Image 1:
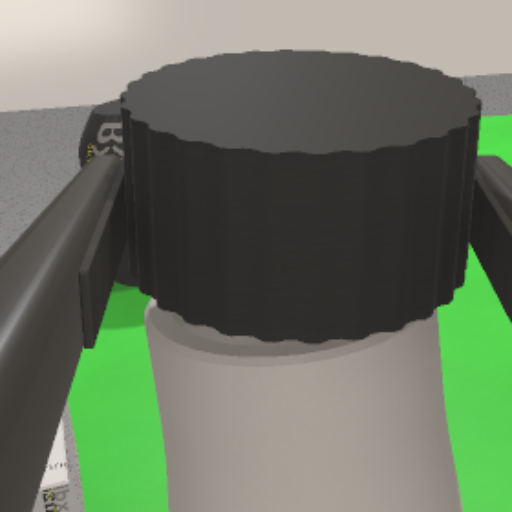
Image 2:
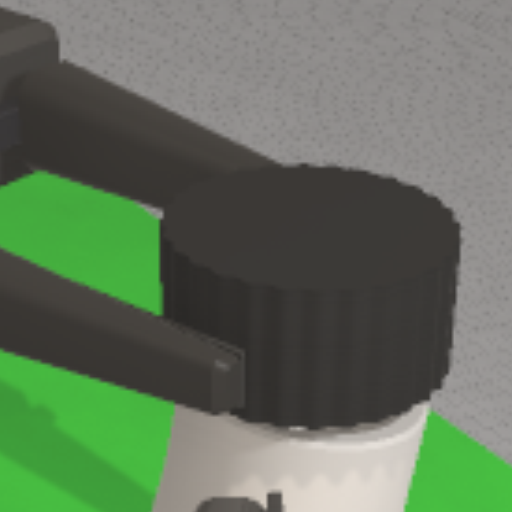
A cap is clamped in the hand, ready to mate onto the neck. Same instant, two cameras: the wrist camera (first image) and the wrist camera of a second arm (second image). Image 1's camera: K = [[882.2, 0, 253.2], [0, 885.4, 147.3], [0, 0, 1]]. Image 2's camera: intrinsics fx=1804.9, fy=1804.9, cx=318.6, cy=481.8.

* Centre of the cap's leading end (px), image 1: [296, 252]
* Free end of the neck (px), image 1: [287, 288]
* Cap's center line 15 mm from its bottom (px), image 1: [297, 166]
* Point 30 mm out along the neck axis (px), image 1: [266, 112]
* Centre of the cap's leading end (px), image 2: [305, 355]
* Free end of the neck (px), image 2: [306, 381]
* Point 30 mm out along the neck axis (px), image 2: [336, 238]
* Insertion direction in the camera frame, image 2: [-0.19, 0.85, 0.50]
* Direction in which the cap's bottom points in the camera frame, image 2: [-0.04, 0.84, 0.54]
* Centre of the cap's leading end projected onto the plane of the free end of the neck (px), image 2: [299, 384]
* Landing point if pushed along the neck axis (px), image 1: [300, 287]

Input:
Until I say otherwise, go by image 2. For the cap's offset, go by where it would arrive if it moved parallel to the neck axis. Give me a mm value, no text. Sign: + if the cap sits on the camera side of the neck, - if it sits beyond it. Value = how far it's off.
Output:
1.8

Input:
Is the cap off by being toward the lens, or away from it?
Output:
Toward the lens, 1.8 mm.

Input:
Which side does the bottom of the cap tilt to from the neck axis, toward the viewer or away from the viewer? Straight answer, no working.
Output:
Away

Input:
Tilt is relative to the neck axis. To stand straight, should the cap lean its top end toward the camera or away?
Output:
away

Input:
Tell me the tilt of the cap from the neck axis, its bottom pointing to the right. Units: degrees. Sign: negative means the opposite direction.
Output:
8

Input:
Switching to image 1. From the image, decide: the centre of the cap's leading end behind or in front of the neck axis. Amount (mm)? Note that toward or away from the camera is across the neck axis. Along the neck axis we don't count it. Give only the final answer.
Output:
0.1 mm in front
